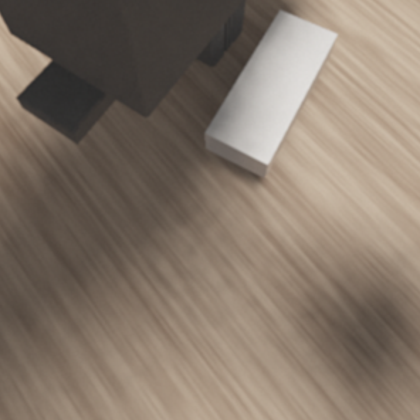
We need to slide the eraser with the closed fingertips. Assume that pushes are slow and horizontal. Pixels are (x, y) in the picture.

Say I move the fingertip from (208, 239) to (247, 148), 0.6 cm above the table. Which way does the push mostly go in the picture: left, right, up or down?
up

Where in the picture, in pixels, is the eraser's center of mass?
(273, 90)

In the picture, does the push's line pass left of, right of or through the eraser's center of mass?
Through it

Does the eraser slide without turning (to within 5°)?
Yes
